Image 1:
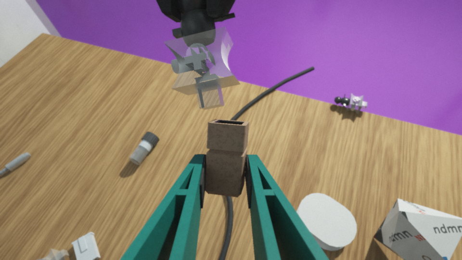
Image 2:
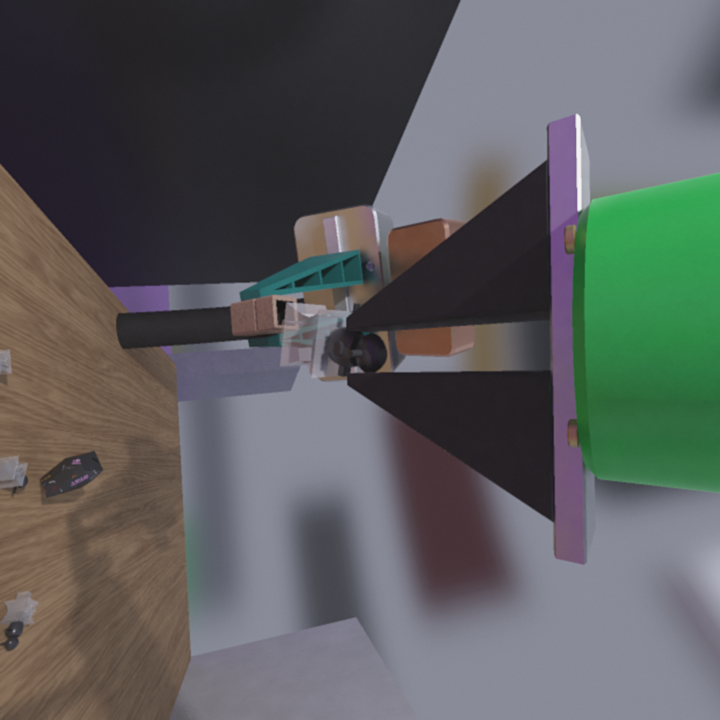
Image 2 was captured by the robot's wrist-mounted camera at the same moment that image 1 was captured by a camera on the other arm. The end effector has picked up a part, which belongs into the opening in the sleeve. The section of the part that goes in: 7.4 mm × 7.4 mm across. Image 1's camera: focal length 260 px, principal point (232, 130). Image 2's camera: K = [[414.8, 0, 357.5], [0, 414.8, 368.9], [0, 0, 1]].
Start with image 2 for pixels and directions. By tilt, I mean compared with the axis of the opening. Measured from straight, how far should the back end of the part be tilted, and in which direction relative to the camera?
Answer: 9°, away from the camera
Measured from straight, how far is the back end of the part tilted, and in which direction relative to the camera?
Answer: 9°, toward the camera
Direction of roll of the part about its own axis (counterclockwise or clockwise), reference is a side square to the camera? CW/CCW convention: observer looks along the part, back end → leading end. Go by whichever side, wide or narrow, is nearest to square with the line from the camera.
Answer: Counterclockwise
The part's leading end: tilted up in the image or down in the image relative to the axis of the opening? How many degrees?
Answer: Up, 14°
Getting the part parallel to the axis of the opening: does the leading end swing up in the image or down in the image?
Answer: Down
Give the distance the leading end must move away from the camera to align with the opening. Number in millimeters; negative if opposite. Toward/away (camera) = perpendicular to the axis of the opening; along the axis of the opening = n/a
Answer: 4.3
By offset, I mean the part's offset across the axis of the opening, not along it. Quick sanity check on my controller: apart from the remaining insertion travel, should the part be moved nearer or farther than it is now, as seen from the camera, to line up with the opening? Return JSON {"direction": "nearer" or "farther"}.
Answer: {"direction": "farther"}
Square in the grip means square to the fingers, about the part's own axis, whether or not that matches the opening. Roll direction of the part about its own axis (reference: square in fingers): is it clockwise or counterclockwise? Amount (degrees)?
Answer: Counterclockwise, 3°
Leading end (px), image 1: (212, 107)
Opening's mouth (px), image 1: (229, 122)
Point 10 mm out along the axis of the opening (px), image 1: (231, 92)
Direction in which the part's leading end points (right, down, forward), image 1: [0.18, 0.98, -0.02]
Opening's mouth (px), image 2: (285, 313)
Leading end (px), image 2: (289, 331)
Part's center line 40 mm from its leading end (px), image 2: (377, 355)
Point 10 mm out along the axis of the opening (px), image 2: (306, 309)
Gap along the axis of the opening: 4.3 mm
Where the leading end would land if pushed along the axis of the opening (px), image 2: (280, 332)
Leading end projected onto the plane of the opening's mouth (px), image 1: (211, 119)
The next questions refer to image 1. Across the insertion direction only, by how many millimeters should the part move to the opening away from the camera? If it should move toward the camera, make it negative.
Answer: -4.7 mm
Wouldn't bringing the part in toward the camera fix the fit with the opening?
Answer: Yes
